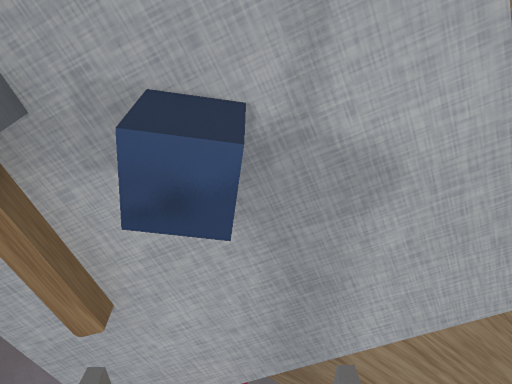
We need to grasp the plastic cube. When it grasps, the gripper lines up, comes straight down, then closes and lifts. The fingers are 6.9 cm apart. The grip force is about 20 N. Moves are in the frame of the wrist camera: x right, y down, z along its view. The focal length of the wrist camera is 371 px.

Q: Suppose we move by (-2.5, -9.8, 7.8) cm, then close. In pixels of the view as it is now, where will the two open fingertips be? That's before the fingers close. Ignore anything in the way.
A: (121, 117) and (254, 116)

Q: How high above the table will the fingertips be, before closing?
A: 2.7 cm

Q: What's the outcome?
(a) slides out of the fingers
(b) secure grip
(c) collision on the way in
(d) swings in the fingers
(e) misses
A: b

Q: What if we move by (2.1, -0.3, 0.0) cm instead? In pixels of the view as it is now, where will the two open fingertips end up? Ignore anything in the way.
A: (178, 374) and (400, 372)
